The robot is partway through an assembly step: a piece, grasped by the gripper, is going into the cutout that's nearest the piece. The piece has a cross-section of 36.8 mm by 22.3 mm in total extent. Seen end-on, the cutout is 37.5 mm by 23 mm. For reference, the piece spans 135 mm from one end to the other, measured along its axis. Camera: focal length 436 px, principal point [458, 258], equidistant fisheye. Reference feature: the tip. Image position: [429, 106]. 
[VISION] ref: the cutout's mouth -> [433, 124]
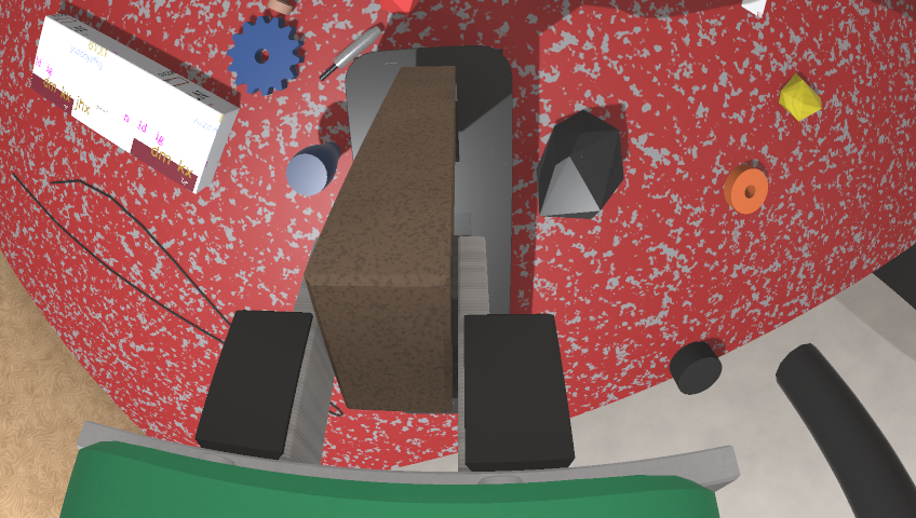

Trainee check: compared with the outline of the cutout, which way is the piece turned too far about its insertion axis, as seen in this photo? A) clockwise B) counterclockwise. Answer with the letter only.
A
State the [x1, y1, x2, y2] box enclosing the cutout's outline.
[406, 83, 459, 163]
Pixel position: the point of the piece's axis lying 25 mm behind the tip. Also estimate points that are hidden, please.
[425, 126]
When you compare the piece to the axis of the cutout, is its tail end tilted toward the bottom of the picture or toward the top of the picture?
Down
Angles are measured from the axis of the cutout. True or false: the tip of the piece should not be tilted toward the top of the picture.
True
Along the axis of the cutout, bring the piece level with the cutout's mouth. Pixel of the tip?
[430, 102]
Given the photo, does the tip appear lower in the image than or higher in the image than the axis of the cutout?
Higher
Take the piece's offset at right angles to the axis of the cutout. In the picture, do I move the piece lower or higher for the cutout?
Move it lower in the picture.
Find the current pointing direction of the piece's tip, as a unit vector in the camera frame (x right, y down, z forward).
[0.00, -0.62, 0.79]
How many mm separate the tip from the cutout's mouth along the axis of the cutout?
Can't tell exactly from nearly end-on: about 0 to 16 mm. A look from the side would help.
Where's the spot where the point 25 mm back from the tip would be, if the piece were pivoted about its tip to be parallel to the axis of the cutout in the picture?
[425, 115]
